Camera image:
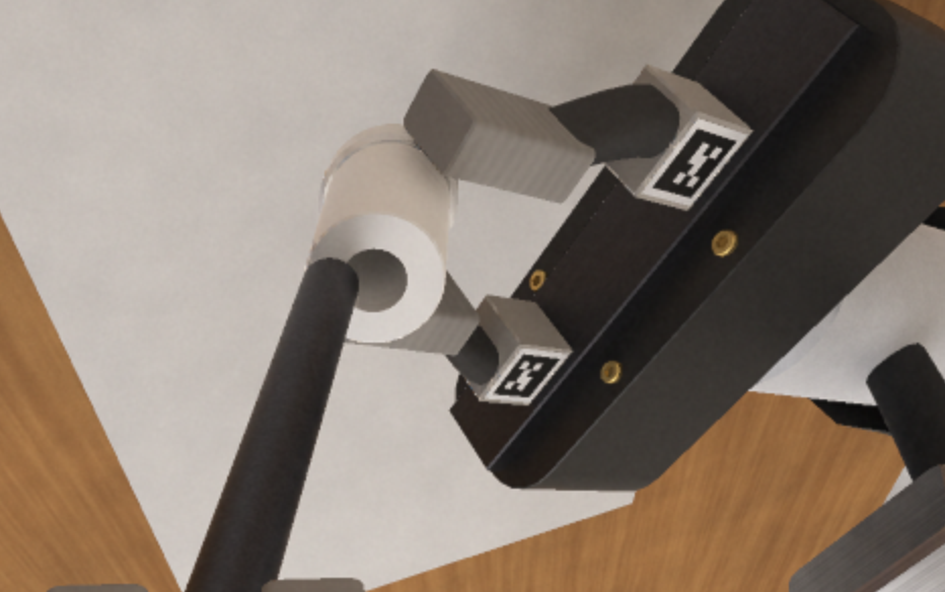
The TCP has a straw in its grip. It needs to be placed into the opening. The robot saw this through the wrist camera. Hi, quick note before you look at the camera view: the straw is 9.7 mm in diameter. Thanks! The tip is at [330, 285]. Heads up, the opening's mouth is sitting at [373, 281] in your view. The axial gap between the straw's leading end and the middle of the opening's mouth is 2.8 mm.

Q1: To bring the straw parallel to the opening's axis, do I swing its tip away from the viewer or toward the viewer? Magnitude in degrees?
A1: Away, 1°
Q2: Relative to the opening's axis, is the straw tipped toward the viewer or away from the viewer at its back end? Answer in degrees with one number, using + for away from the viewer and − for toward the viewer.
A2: 1
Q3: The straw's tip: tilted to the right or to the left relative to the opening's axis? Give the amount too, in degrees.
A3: Right, 2°
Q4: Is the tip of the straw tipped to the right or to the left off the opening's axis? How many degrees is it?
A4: Right, 2°
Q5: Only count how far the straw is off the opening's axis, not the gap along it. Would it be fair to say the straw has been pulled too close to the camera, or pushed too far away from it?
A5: pushed
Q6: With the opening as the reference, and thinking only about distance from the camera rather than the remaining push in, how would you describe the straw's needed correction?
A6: Closer to the camera
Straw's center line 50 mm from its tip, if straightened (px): [286, 463]
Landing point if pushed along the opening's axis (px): [332, 277]
